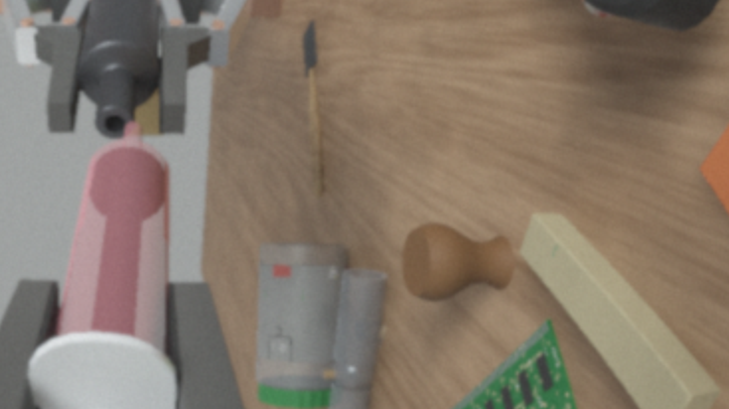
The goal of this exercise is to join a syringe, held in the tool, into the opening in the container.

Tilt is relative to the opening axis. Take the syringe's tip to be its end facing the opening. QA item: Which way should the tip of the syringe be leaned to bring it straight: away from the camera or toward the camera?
The tip should be leaned 6.5° toward the camera.
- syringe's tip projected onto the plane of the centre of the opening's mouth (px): x=134, y=123
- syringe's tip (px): x=134, y=128

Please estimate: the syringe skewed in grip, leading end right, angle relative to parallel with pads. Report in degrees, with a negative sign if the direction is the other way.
2.0
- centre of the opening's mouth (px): x=114, y=123
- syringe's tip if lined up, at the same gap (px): x=114, y=129
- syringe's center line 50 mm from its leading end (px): x=122, y=239
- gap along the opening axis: 2.8 mm

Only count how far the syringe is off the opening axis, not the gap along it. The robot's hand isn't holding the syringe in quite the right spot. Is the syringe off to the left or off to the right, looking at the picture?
It's off to the right.

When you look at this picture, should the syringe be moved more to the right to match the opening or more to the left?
left
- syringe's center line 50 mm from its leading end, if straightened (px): x=129, y=259
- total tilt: 6.9°
